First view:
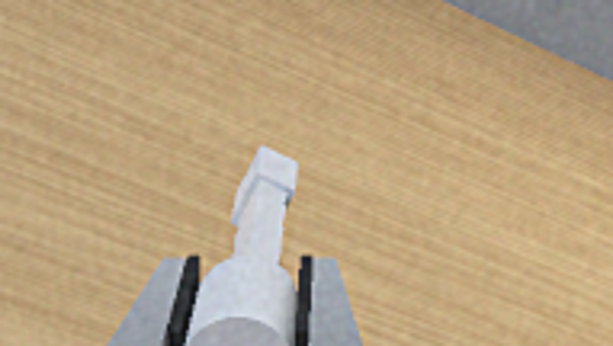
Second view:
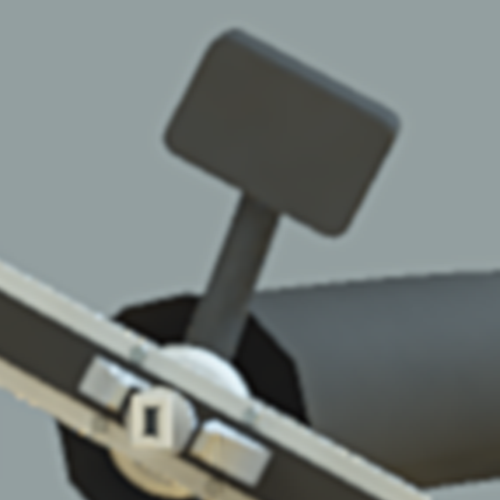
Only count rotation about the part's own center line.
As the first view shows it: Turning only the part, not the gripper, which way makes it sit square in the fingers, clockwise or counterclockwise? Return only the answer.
Counterclockwise

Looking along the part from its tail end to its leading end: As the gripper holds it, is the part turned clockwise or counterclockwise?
Clockwise

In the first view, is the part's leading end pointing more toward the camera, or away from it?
Away

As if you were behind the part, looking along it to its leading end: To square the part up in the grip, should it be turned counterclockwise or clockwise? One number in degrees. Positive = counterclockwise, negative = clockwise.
+27

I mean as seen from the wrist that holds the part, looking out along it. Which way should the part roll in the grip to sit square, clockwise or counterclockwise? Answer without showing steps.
Counterclockwise
